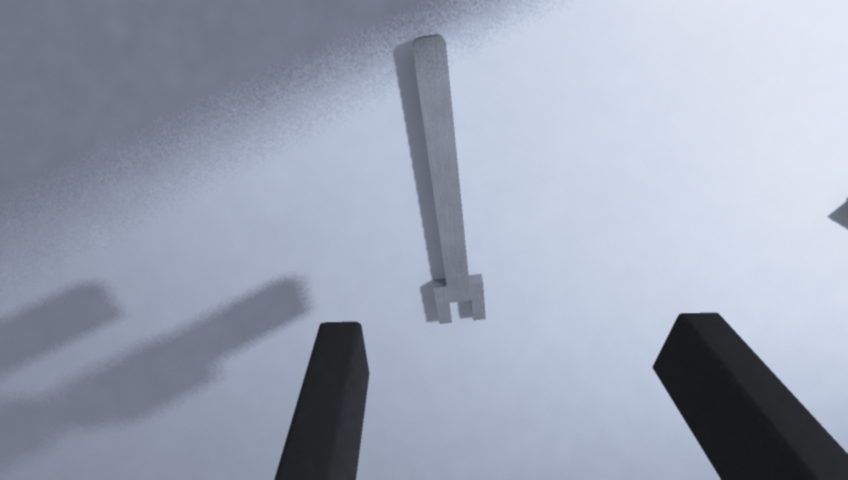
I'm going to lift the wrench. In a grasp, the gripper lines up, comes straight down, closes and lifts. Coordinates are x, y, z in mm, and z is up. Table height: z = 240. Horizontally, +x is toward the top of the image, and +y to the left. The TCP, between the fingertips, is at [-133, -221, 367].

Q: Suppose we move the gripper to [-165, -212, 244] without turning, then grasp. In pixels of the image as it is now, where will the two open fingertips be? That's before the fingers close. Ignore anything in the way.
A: [379, 220] and [516, 216]

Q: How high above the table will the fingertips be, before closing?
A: 4 mm

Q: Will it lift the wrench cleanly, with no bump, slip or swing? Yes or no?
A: Yes

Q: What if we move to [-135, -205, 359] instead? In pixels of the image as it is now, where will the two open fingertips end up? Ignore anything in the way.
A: [315, 330] and [589, 323]

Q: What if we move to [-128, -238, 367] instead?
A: [427, 334] and [730, 327]

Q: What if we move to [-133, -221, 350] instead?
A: [372, 304] and [633, 298]
